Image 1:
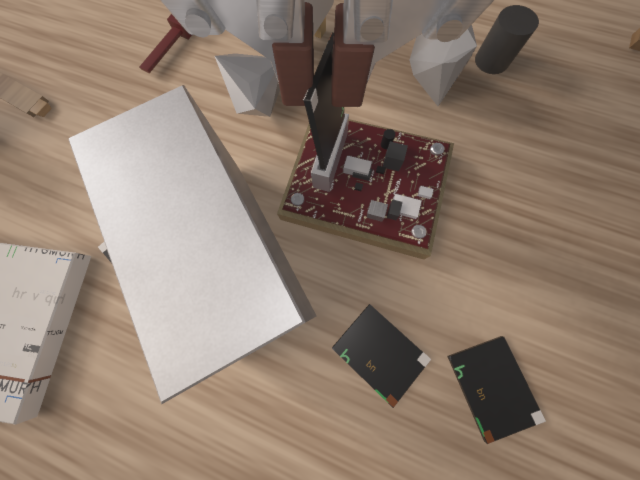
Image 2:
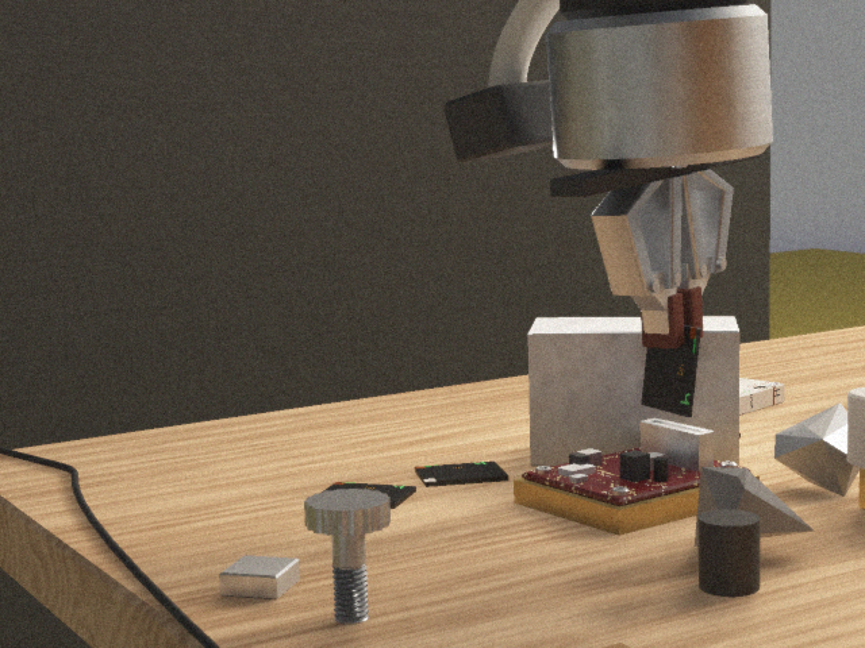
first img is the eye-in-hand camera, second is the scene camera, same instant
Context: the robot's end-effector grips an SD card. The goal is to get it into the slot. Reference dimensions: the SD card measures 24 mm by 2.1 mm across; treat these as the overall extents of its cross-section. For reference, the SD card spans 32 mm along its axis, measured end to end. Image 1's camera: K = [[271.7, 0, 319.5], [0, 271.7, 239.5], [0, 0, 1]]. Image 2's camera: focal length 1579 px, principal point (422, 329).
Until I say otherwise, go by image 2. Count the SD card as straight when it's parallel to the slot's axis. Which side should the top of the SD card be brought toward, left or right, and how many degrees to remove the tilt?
Left, 6°
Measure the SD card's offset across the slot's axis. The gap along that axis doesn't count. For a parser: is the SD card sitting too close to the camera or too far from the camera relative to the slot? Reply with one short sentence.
It is too far from the camera.
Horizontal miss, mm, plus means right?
-4 mm
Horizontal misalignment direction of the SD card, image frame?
left
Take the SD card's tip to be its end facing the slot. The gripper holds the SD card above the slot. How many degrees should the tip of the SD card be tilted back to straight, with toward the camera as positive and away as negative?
-3°
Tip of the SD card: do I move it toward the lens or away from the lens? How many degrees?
Away from the lens, 3°
